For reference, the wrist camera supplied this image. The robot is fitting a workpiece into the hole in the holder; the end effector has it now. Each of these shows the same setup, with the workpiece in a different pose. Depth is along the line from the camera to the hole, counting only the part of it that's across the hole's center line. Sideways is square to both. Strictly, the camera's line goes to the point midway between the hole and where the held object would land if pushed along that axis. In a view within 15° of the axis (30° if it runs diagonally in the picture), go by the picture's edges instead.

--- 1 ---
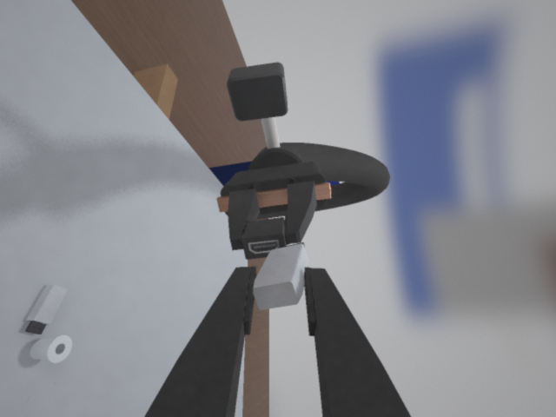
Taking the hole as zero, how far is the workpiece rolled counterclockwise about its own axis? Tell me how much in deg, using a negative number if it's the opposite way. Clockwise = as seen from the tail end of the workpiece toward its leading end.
9
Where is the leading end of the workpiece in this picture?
[291, 248]
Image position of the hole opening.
[264, 246]

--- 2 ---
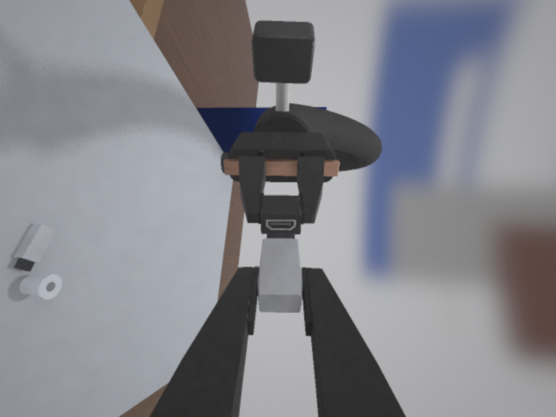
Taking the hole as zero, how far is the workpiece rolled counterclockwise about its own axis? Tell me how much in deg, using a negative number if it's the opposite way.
0
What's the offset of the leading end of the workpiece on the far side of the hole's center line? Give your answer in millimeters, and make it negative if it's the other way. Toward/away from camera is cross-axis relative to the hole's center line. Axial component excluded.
0
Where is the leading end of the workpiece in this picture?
[280, 235]
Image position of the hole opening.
[280, 224]

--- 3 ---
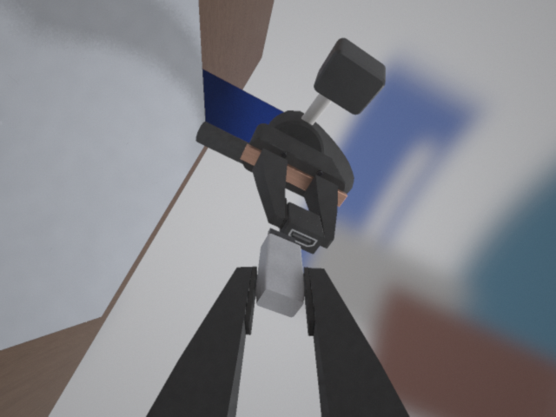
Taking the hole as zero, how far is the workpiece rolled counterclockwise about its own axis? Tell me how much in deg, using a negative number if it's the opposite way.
1
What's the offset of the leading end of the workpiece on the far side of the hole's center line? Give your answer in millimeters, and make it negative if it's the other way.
-7
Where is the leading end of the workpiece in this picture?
[280, 235]
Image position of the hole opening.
[302, 239]

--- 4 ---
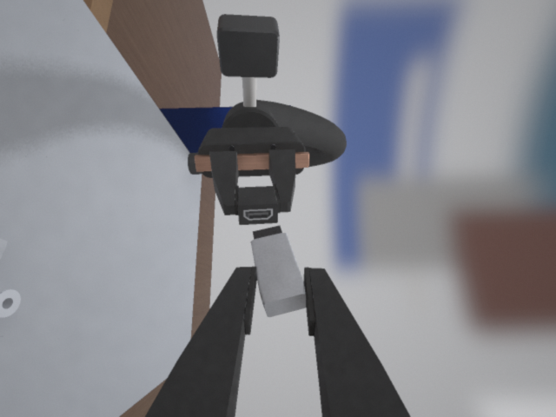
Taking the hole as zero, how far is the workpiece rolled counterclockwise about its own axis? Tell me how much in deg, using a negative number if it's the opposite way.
8
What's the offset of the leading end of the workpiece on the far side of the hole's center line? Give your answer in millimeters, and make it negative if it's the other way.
1
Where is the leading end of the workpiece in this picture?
[266, 231]
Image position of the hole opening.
[258, 214]

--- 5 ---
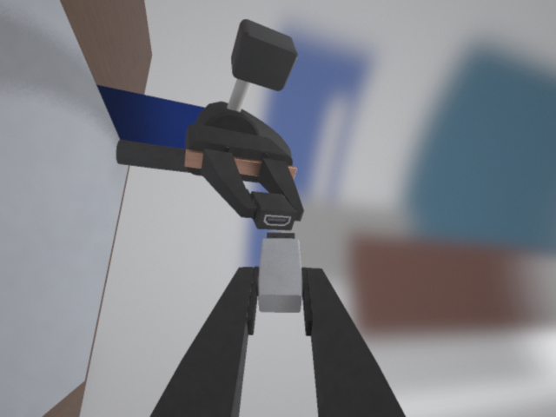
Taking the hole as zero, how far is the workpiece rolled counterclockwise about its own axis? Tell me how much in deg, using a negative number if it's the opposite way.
15
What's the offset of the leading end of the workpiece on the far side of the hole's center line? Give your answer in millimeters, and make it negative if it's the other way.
-3
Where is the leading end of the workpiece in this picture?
[280, 235]
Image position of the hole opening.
[277, 220]

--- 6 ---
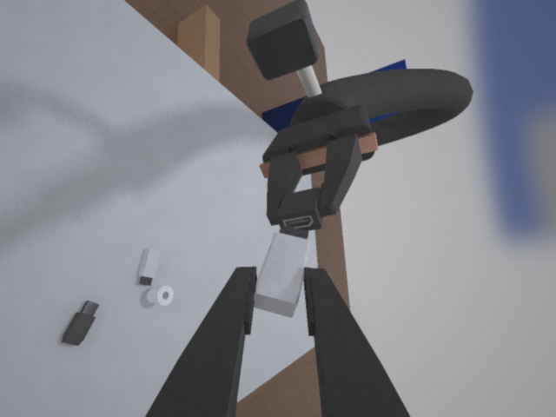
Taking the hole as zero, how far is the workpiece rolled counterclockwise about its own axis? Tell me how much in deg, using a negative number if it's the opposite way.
-27
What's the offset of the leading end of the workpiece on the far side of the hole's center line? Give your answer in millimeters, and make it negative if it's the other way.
-2
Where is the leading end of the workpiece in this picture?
[294, 231]
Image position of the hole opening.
[298, 222]
